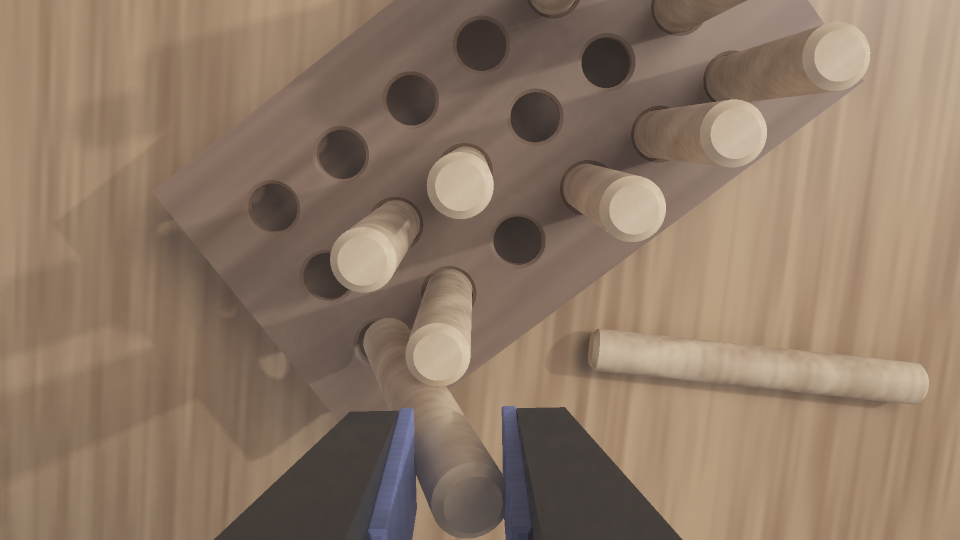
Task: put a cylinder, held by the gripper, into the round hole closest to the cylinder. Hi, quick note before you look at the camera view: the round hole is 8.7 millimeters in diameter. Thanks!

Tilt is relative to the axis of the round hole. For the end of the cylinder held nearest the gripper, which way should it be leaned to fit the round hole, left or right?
left
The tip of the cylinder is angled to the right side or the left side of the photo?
It is angled to the left side.
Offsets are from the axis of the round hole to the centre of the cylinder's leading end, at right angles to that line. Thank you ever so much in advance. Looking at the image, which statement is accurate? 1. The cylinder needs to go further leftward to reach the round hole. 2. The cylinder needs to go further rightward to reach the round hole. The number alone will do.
1
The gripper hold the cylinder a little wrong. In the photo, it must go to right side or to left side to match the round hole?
Left side
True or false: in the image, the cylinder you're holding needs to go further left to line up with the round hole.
True
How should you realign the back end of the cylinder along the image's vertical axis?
Tilt it up
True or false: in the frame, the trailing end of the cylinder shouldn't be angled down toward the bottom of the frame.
True
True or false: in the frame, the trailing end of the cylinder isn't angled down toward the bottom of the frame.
False
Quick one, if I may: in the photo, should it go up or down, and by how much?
Down, 3 mm
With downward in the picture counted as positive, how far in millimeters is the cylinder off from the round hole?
-3 mm
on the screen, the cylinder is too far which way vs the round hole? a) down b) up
b
